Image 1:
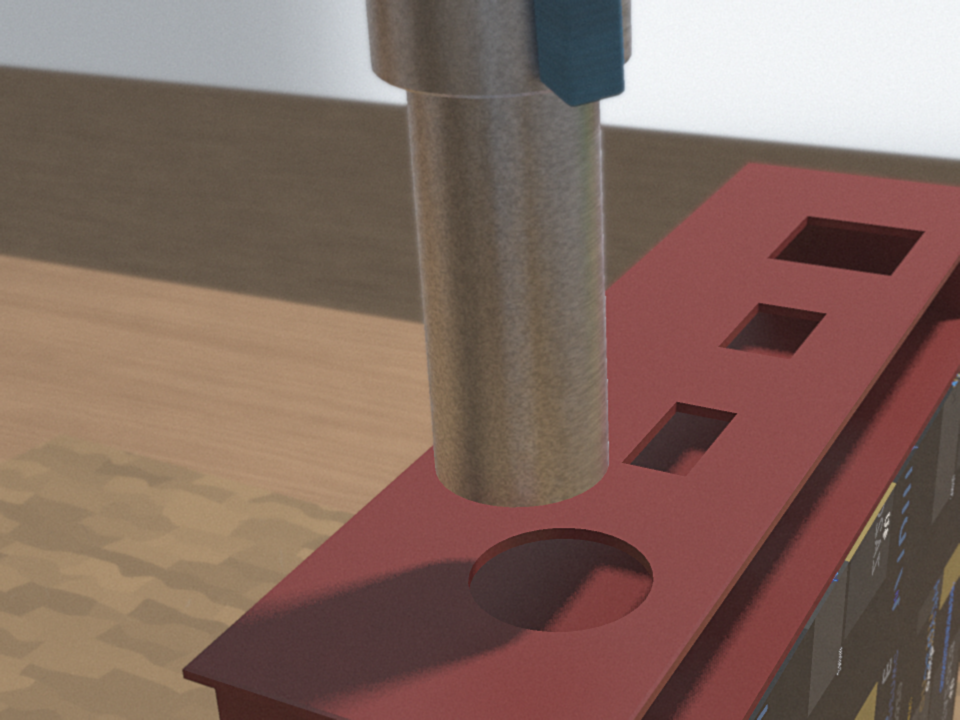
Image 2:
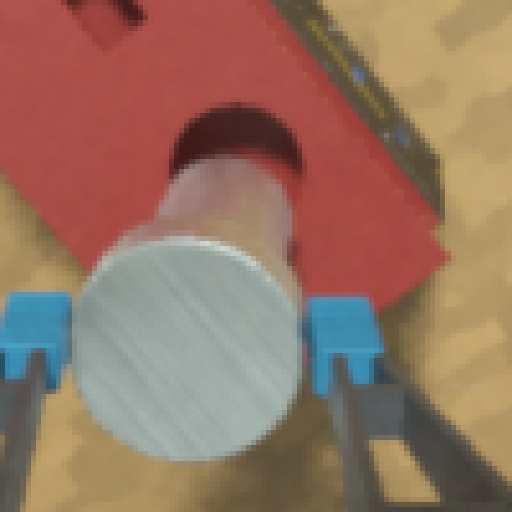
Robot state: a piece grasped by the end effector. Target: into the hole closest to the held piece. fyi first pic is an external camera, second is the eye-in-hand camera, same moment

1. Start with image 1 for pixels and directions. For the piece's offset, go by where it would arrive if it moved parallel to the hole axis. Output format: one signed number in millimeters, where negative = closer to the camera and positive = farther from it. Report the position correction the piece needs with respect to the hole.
1.5

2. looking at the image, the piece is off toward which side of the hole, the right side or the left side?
the left side

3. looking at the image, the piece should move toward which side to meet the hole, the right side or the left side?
the right side

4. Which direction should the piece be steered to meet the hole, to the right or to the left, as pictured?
It should be steered to the right.
